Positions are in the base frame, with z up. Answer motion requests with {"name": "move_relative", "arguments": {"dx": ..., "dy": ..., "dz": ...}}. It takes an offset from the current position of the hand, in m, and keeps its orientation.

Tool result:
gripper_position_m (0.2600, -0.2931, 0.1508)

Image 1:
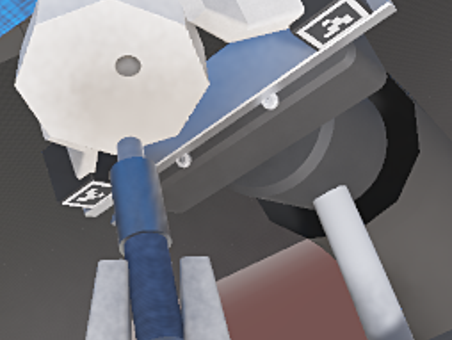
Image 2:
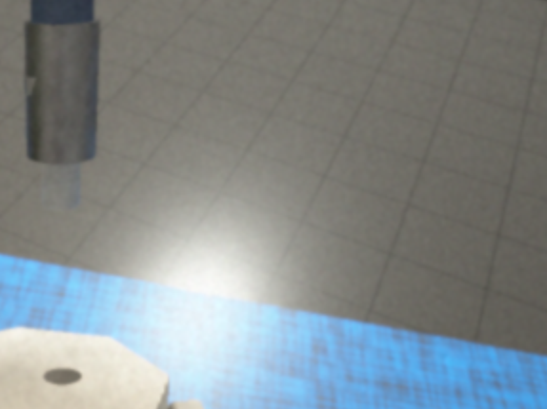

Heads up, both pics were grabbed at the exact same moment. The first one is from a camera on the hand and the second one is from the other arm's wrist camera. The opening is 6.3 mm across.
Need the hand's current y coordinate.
-0.2931 m
